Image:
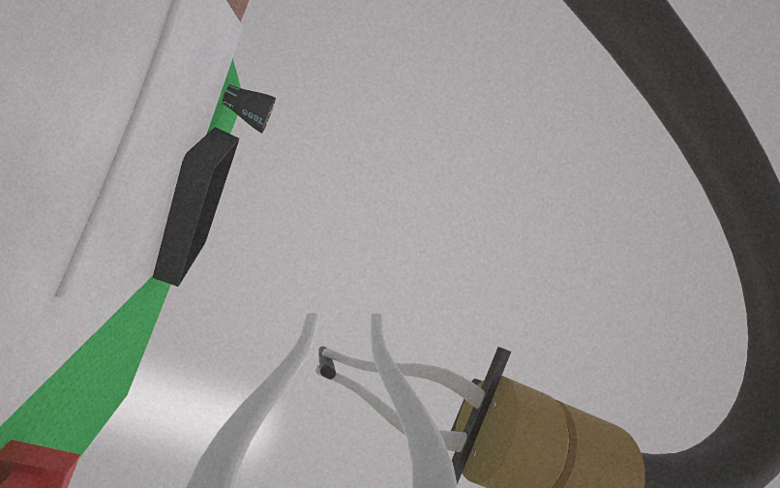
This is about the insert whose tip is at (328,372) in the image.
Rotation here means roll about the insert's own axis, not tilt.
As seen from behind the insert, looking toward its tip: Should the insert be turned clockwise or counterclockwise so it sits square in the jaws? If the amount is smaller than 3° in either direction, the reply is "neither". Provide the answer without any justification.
Clockwise
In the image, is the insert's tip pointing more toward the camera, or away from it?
Toward
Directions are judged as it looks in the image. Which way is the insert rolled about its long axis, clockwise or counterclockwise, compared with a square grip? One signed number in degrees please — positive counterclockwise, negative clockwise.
-8
